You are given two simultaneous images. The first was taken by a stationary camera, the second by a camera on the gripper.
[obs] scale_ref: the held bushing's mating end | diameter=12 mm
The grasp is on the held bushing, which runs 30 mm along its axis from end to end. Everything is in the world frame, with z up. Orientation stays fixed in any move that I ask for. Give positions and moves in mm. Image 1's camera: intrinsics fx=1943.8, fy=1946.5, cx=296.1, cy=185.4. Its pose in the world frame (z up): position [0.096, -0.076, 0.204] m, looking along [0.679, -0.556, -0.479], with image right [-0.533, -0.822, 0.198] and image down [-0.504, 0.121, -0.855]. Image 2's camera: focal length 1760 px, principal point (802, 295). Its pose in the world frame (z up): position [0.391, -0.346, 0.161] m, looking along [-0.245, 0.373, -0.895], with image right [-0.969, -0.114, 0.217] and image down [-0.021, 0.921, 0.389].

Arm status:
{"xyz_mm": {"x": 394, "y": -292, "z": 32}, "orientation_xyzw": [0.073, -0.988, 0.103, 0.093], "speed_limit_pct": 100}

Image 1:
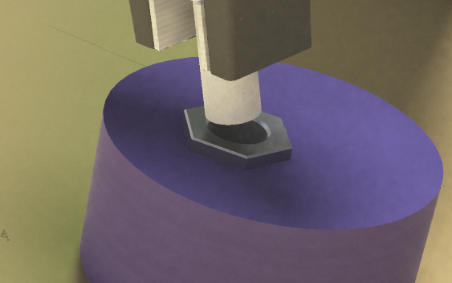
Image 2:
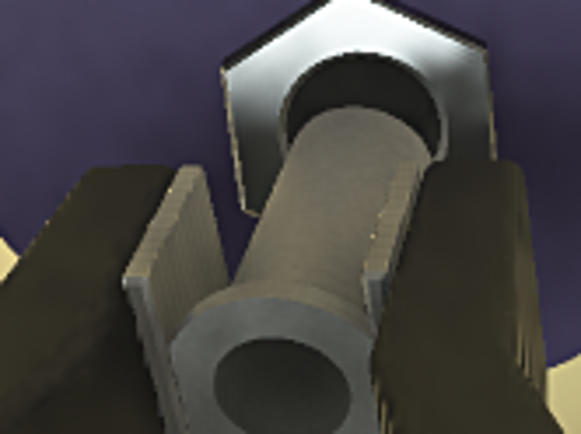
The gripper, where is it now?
{"x": 394, "y": -292, "z": 32}
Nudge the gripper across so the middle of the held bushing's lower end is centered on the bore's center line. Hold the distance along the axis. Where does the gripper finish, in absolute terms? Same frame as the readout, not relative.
{"x": 394, "y": -294, "z": 32}
